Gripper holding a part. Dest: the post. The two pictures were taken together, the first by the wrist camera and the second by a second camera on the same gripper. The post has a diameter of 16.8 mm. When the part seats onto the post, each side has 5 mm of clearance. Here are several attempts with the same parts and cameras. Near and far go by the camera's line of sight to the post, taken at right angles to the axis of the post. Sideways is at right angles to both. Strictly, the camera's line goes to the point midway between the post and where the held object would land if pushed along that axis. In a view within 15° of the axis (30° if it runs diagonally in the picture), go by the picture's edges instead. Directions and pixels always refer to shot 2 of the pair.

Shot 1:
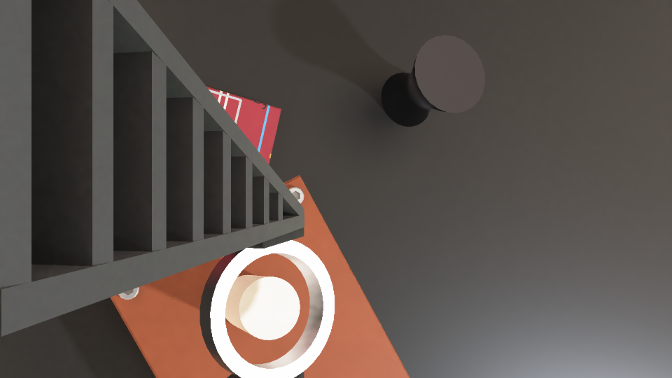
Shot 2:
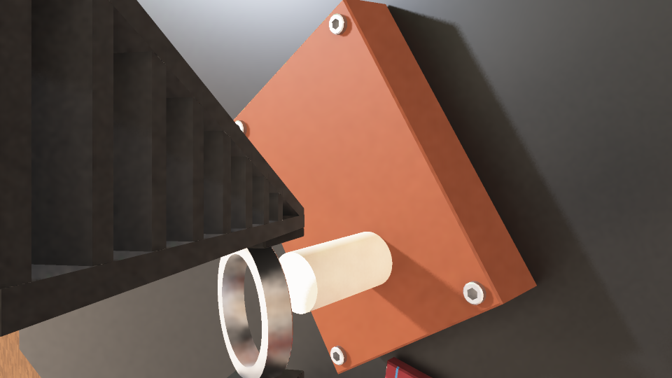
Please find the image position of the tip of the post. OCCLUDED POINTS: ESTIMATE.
[295, 283]
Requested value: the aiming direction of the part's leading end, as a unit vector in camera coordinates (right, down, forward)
[0.87, -0.06, 0.49]

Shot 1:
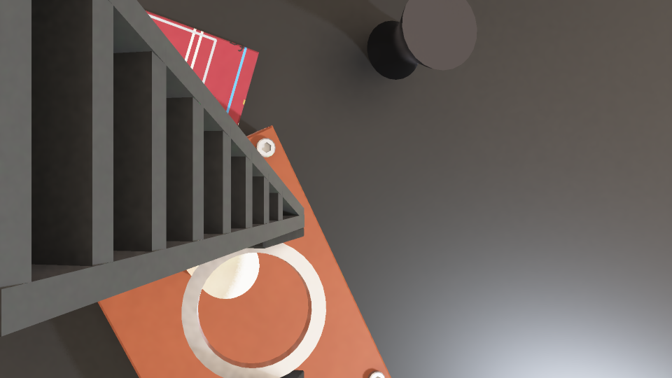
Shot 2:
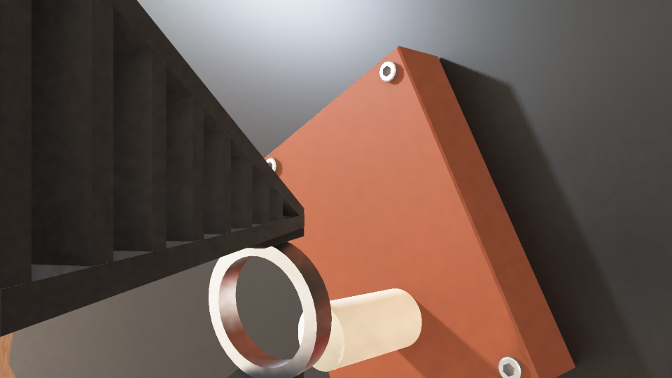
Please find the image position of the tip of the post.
[320, 337]
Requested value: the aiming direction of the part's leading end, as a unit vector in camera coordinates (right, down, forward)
[0.57, -0.10, 0.82]

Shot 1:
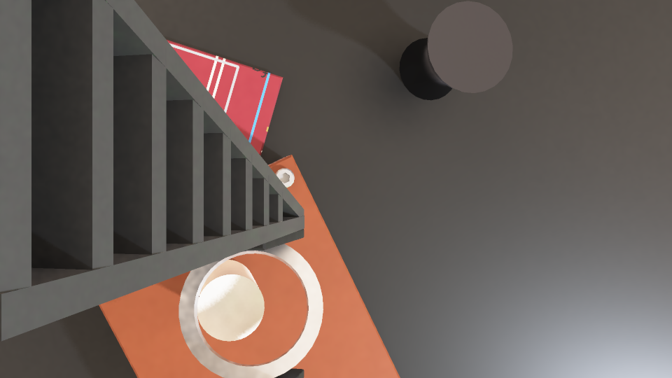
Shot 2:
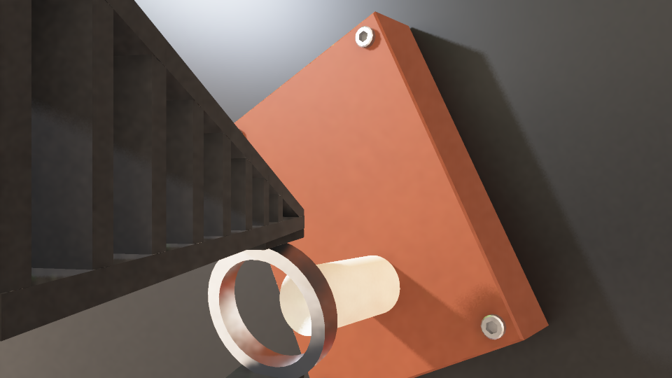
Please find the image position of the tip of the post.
[305, 301]
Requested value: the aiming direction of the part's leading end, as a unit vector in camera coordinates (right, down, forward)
[0.49, -0.22, 0.84]

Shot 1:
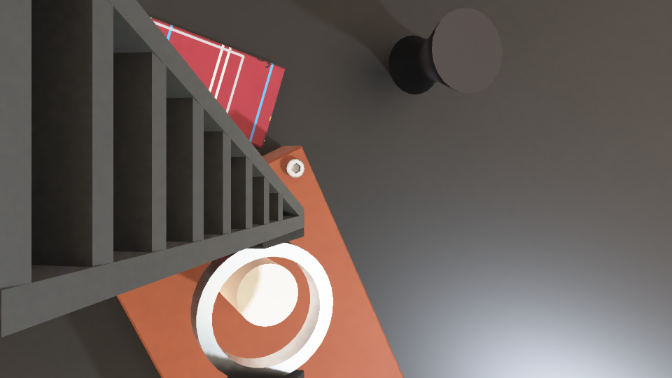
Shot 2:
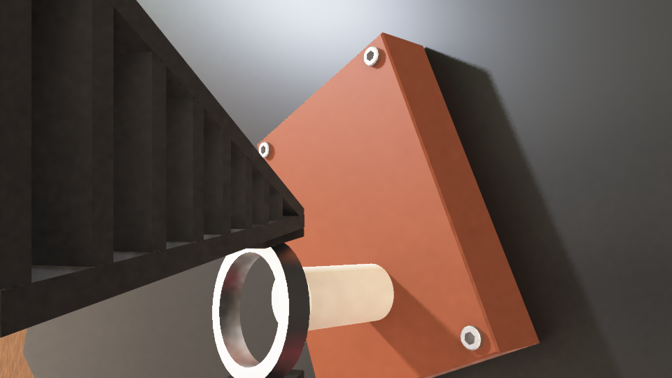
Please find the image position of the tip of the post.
[290, 300]
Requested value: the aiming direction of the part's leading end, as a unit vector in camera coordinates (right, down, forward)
[0.77, 0.12, 0.63]

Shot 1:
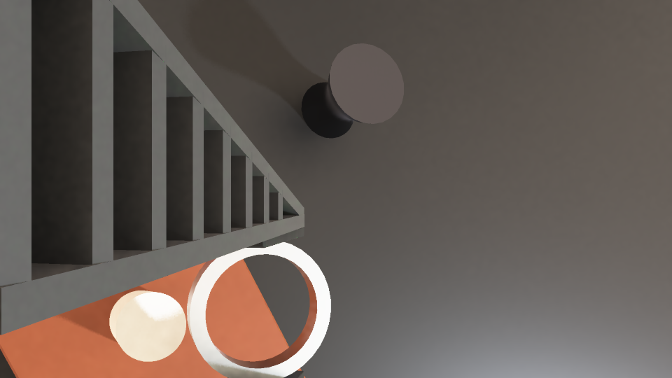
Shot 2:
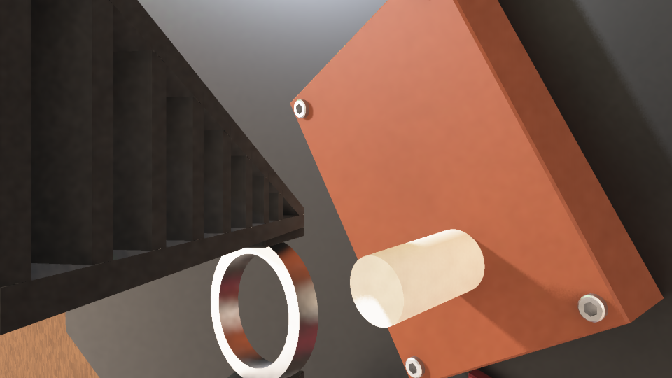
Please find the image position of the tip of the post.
[375, 291]
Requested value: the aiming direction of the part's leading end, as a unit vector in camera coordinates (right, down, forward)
[0.70, 0.00, 0.71]

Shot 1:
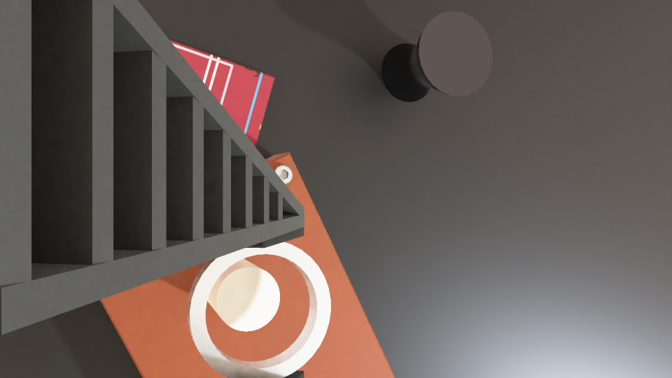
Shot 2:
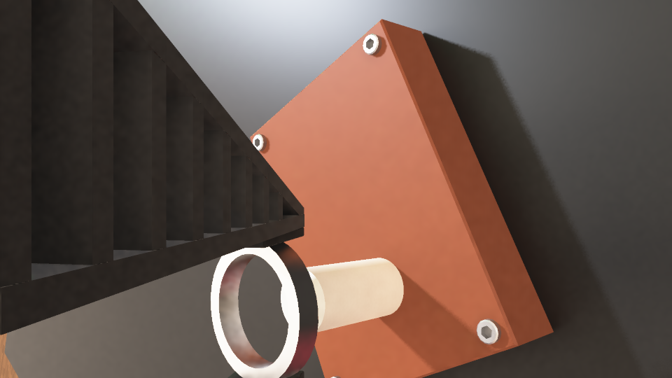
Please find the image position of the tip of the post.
[302, 301]
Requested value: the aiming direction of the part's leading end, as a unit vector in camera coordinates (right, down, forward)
[0.70, 0.00, 0.71]
